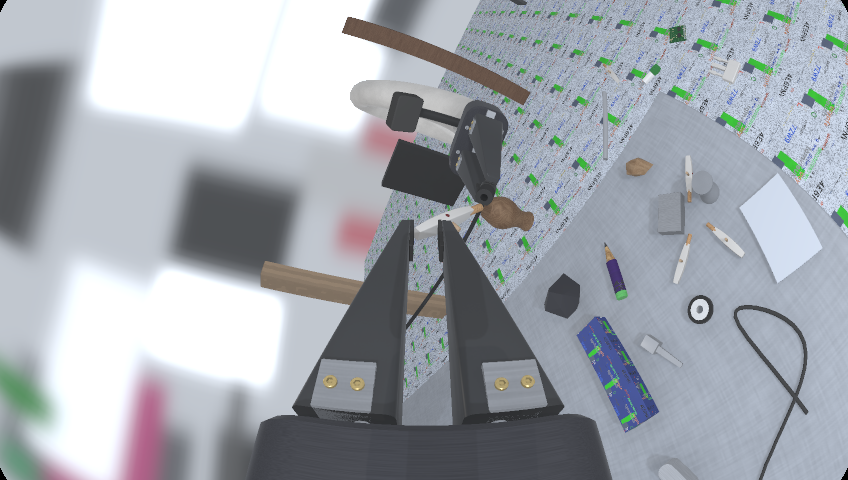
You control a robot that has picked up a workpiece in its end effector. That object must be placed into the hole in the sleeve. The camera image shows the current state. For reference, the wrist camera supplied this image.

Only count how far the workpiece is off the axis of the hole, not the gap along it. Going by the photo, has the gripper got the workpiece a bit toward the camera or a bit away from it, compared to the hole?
A bit toward the camera, 2.8 mm.

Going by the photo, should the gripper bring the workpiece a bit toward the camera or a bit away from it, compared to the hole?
A bit away from the camera, 2.8 mm.

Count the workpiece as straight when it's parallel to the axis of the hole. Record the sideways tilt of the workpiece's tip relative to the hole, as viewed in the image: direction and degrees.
Right, 25°

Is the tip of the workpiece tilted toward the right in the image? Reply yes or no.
yes

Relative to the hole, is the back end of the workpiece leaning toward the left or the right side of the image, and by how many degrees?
Toward the left side, 25 degrees
